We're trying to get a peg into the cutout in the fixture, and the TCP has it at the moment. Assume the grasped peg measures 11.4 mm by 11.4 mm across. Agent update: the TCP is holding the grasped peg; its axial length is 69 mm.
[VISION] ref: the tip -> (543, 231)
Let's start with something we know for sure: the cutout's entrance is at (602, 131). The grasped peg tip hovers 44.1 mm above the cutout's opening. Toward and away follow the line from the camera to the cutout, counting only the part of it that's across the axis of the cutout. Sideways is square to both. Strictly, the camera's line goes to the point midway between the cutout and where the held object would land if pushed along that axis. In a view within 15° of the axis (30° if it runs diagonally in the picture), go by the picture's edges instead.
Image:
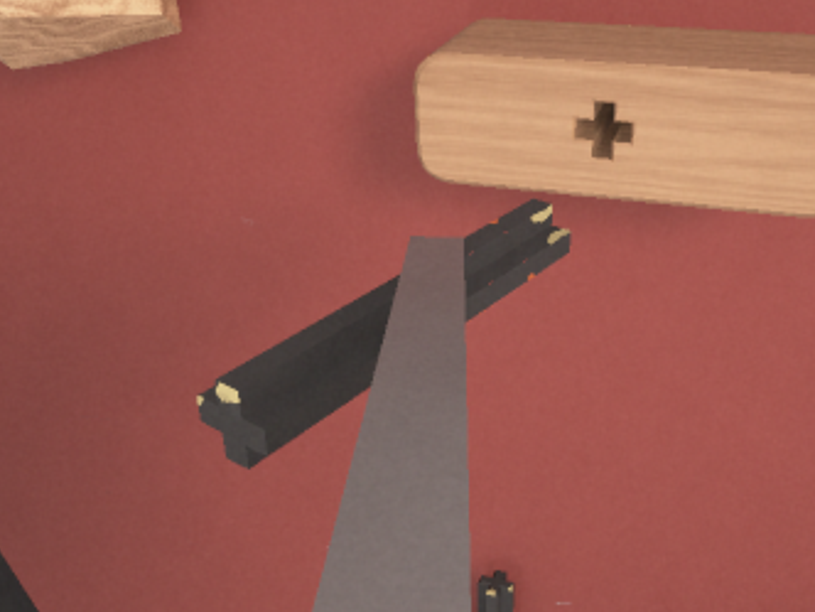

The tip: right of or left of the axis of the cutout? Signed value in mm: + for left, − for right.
0.4
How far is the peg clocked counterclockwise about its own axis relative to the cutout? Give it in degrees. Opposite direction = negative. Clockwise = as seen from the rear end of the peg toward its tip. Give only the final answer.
-1.7
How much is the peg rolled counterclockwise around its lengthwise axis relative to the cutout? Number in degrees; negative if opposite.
-1.7
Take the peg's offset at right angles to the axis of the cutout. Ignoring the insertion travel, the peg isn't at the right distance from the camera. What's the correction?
Bring it closer to the camera.
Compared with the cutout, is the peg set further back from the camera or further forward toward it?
Further back
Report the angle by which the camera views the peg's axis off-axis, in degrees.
38.8°
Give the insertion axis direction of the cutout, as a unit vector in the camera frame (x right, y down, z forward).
[0.30, -0.51, 0.81]
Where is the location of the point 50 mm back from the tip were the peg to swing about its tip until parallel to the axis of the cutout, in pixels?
(450, 393)
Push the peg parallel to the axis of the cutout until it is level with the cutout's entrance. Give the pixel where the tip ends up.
(593, 144)
